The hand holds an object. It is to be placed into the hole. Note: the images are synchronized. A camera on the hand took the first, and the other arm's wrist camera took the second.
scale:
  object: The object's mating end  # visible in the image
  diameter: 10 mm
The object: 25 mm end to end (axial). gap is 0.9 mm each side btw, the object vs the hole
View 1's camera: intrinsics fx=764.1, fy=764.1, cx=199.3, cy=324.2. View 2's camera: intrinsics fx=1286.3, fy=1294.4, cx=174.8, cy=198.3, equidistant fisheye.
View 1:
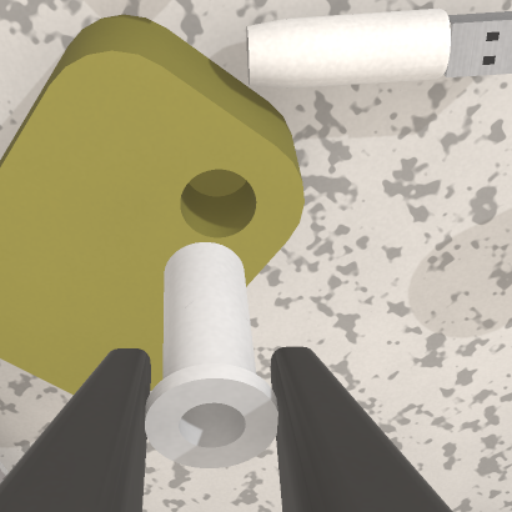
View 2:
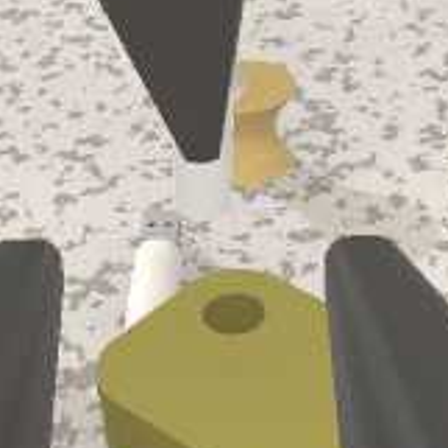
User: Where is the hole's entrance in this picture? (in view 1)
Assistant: (218, 204)
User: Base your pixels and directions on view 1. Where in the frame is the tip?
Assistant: (204, 275)
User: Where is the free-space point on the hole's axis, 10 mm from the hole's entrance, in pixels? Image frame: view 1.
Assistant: (219, 236)
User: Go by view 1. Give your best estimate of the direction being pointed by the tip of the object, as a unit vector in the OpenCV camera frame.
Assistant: [-0.03, -0.66, 0.75]
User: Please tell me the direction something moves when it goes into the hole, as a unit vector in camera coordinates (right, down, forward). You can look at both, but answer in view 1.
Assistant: [0.00, -0.60, 0.80]
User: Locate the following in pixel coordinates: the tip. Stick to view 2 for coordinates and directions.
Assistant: (201, 204)
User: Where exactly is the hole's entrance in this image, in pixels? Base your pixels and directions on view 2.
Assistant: (234, 313)
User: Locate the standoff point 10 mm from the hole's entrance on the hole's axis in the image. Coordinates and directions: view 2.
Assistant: (231, 271)
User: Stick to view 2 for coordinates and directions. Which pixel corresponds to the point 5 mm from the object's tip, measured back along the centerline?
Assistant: (202, 179)
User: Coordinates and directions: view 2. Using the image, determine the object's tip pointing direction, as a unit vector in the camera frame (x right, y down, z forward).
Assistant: [0.00, 0.83, 0.56]
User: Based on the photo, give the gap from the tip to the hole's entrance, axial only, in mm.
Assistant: 26.3 mm
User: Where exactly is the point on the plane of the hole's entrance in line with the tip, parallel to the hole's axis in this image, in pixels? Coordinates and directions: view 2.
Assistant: (211, 320)
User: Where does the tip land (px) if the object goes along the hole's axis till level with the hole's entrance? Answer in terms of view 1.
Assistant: (204, 181)
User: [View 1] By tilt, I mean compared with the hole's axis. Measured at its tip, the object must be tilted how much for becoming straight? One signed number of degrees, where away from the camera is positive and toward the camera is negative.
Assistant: +5°
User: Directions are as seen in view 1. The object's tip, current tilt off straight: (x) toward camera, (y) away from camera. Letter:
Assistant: x
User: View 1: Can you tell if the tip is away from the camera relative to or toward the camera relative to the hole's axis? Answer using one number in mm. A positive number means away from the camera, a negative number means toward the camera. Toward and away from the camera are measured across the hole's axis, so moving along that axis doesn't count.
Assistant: -4.0
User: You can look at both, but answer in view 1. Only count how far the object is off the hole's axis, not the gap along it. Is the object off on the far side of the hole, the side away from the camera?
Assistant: No
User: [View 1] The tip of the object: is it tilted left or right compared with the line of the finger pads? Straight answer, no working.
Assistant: Left
